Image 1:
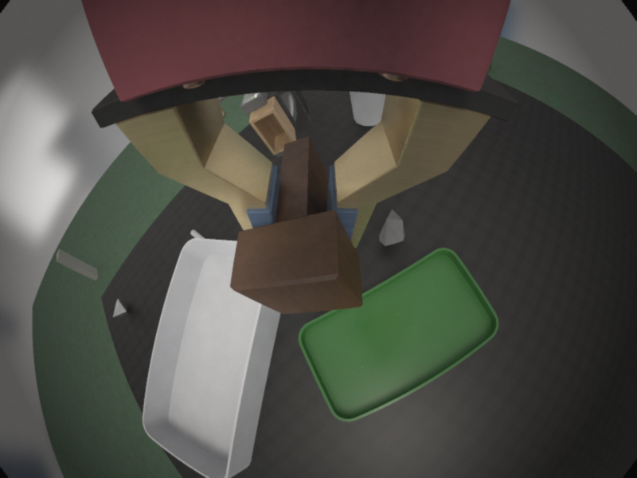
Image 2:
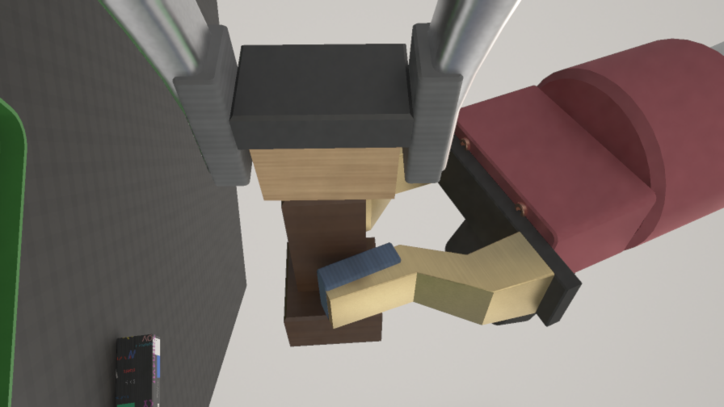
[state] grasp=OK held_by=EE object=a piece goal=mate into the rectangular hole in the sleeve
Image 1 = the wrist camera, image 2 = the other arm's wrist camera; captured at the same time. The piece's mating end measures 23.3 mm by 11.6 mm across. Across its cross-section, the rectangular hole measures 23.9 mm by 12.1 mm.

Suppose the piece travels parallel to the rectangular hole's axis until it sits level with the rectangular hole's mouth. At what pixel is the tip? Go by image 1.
(301, 126)
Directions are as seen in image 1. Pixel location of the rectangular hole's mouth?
(273, 133)
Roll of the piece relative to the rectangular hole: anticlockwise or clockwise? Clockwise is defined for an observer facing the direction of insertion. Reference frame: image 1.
clockwise
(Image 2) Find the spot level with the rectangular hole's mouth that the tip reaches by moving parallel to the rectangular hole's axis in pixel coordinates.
(315, 116)
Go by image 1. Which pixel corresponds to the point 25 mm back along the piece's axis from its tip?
(305, 197)
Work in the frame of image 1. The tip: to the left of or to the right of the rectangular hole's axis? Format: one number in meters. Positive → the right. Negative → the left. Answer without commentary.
0.0157
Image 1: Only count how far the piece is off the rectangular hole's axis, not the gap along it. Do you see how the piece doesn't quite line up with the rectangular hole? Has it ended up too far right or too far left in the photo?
It's ended up too far right.
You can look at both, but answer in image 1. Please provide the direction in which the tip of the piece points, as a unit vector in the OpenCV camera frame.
[0.00, -0.87, 0.50]
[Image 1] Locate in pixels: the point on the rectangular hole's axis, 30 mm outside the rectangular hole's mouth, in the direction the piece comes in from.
(274, 167)
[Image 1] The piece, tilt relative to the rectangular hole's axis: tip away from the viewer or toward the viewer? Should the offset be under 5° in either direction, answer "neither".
neither
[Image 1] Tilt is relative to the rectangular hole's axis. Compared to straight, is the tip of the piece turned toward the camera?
Yes
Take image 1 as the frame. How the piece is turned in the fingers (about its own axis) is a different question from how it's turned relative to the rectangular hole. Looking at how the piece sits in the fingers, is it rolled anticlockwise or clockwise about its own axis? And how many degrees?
21° anticlockwise
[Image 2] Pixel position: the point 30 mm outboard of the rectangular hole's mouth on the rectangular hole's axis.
(335, 237)
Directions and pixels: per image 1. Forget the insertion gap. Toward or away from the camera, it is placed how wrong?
Too much toward the camera
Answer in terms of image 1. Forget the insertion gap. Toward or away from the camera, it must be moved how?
Away from the camera
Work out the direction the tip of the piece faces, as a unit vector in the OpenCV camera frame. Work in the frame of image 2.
[-0.01, -0.65, -0.76]
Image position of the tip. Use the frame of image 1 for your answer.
(306, 157)
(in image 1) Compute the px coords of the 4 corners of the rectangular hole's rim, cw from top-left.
(253, 123), (272, 112), (293, 143), (274, 152)
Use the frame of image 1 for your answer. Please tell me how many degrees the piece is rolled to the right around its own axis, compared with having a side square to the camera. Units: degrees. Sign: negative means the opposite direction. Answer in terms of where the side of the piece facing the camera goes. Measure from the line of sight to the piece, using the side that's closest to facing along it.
-24
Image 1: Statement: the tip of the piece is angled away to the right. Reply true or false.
true
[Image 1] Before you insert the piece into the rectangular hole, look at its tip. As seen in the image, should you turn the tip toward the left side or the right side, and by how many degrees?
The left side, 7 degrees
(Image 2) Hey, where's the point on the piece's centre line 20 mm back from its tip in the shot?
(327, 229)
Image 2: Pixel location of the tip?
(323, 186)
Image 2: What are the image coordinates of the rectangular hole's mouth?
(329, 170)
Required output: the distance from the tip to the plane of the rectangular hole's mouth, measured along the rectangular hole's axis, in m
0.0286
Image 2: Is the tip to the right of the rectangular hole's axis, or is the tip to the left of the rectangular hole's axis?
left
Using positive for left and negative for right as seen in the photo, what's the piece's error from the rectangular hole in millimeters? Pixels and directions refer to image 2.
+2.0 mm
